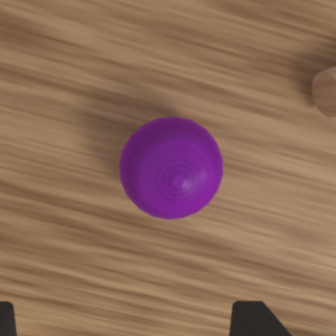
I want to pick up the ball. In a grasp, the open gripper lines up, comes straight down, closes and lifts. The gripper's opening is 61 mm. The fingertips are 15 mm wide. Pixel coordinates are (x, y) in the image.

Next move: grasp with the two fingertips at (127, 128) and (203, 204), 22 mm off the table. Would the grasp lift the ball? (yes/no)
yes
